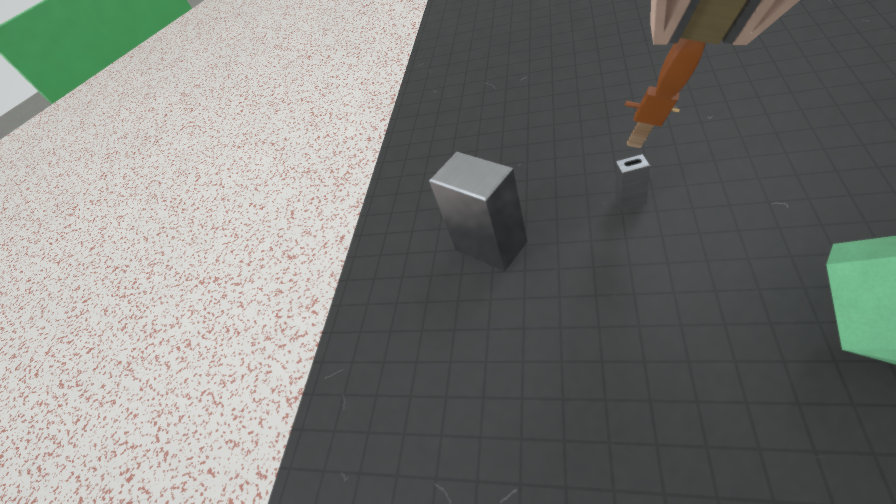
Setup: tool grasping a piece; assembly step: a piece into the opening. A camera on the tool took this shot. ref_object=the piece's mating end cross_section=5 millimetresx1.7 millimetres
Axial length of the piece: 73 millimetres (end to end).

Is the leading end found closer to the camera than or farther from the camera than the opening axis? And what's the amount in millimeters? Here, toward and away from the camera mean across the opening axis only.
0 mm
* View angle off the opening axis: 48°
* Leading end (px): [633, 145]
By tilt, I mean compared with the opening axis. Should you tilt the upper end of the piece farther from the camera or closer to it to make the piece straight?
farther
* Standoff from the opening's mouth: 8 mm
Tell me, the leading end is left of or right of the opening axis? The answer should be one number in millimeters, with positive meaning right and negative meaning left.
0
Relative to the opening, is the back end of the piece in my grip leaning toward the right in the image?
Yes
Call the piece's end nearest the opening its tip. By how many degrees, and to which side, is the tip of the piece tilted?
16° to the left
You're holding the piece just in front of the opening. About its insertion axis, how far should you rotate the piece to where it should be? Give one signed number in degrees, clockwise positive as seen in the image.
-25°
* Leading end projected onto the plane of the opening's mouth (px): [633, 162]
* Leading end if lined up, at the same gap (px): [633, 145]
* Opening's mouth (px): [632, 162]
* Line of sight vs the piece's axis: 38°
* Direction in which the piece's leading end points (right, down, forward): [0.04, 0.36, 0.93]
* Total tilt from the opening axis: 22°
